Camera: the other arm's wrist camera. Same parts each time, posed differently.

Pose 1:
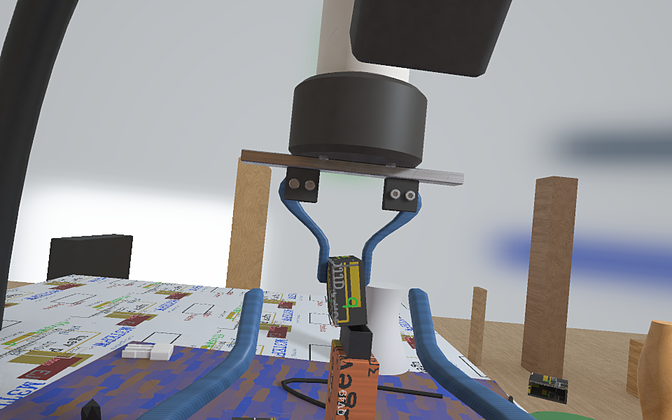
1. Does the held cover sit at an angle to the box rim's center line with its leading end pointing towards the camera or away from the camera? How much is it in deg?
Away, 1°
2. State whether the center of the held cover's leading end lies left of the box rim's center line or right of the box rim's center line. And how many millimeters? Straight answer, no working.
Left, 5.5 mm
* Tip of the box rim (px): [356, 325]

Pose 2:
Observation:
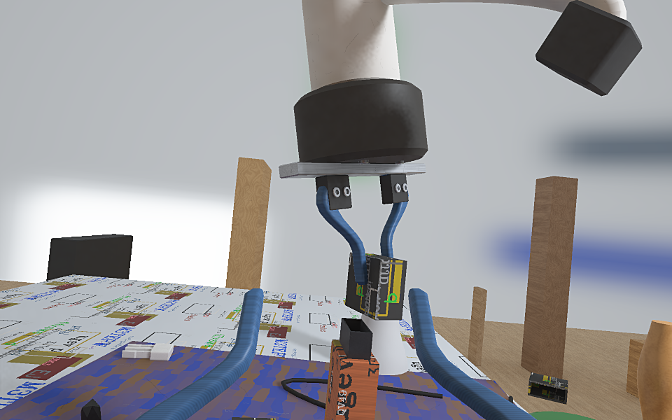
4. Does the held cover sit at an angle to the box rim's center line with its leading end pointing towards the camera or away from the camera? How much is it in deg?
0°
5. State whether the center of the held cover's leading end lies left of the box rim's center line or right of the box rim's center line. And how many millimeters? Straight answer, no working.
Right, 7.7 mm
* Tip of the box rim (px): [356, 325]

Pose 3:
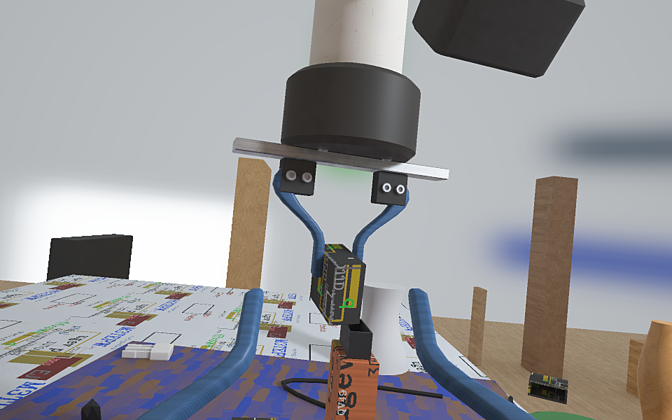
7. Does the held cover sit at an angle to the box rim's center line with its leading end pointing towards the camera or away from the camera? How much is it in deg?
Away, 12°
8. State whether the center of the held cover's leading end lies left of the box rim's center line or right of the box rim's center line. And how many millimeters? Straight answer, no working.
Left, 12.7 mm
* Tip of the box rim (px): [356, 325]

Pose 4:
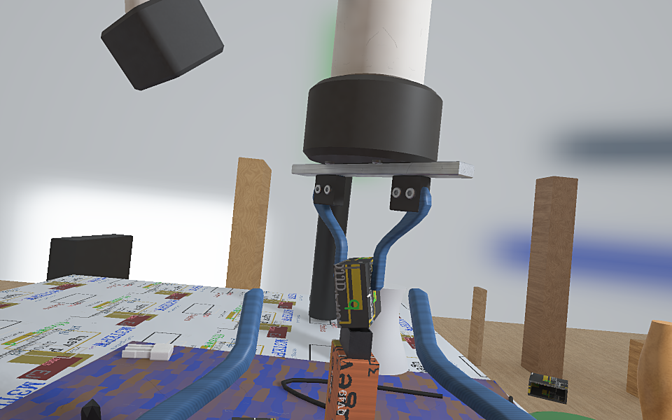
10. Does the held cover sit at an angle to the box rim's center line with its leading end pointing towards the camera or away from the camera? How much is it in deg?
Away, 1°
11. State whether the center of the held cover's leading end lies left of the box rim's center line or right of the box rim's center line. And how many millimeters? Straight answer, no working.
Right, 2.1 mm
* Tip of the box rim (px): [356, 325]

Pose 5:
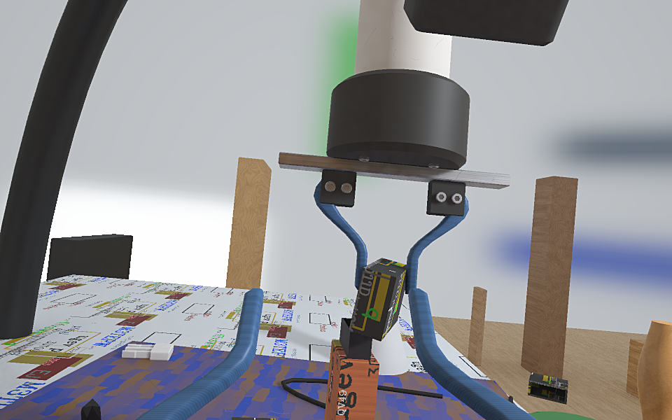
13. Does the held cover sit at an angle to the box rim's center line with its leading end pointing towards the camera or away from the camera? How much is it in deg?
Away, 7°
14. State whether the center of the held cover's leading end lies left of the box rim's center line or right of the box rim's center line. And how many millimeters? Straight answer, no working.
Right, 9.3 mm
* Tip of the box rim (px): [356, 325]

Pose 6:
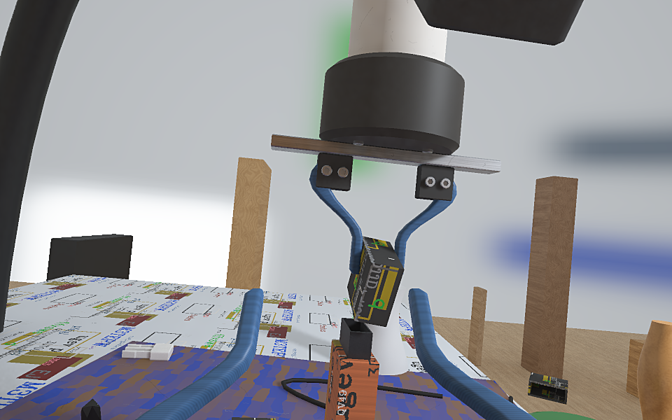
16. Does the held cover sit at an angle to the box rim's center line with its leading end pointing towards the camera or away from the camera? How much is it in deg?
Away, 16°
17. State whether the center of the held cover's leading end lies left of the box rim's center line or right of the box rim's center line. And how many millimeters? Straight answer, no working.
Right, 3.7 mm
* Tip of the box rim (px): [356, 325]

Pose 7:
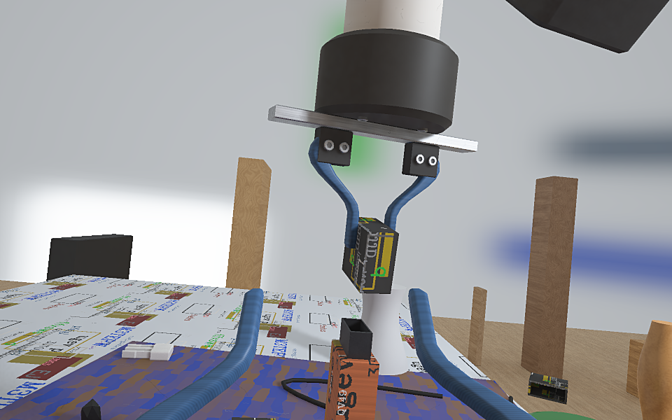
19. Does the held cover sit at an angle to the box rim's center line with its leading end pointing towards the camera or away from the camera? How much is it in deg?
Away, 11°
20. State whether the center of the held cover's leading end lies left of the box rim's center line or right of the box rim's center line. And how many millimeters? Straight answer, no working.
Right, 2.3 mm
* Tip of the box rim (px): [356, 325]

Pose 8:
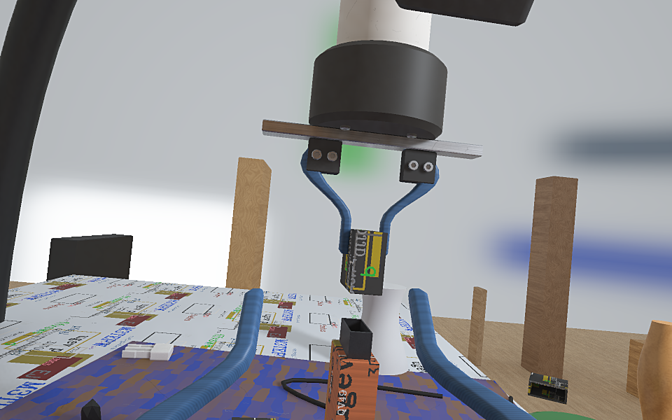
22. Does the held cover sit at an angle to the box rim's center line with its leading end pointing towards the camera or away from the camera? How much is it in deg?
0°
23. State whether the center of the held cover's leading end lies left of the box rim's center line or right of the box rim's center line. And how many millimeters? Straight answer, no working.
0.0 mm
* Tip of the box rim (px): [356, 325]
